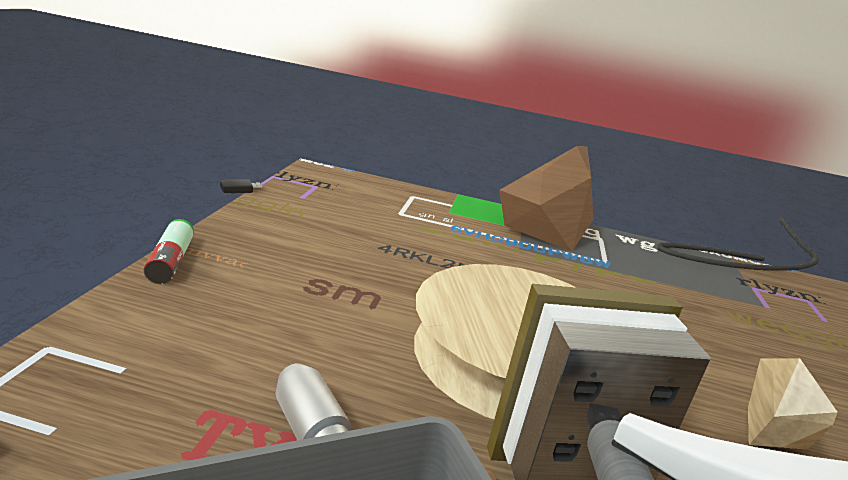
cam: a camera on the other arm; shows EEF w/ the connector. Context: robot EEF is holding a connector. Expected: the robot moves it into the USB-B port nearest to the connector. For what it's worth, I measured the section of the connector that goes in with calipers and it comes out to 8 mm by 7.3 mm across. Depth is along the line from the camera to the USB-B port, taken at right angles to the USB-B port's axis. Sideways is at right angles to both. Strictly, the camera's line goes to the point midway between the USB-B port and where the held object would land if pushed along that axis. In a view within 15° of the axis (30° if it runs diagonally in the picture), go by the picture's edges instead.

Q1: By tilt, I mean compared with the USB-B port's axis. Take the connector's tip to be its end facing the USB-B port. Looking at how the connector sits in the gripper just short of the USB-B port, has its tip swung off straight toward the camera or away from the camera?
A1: Its tip has swung 16° away from the camera.

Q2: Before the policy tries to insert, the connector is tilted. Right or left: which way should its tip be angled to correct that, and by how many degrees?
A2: Left, 4 degrees

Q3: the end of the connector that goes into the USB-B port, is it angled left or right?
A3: right

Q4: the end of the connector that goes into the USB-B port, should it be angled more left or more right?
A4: left
